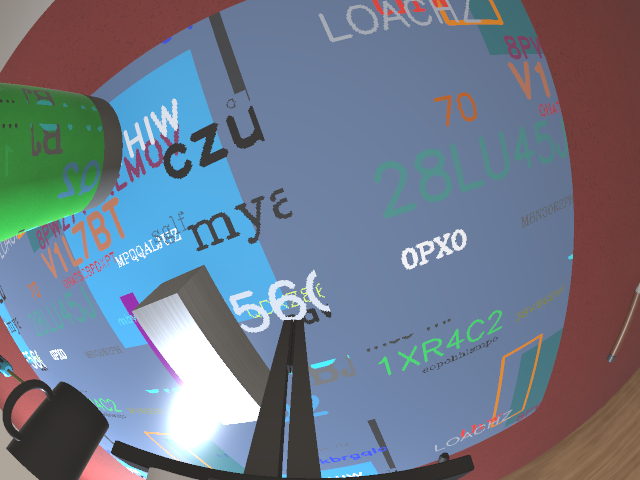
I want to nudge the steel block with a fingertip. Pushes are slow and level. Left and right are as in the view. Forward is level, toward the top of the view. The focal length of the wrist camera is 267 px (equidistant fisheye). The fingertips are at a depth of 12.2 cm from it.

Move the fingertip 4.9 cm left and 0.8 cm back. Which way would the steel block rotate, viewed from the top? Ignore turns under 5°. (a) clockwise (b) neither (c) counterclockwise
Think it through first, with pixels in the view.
The push goes from [294, 323] to [202, 332].
In the view, it goes mostly left.
The center of mass is at [211, 353]. Projected to the push's height, it's at [214, 348].
The push's line passes above the center of mass.
Pushing left, above the center of mass, turns it counterclockwise.
Answer: c

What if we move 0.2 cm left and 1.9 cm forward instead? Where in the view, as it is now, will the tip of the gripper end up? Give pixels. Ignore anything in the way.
[288, 288]

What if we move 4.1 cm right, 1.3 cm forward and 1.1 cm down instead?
[376, 288]
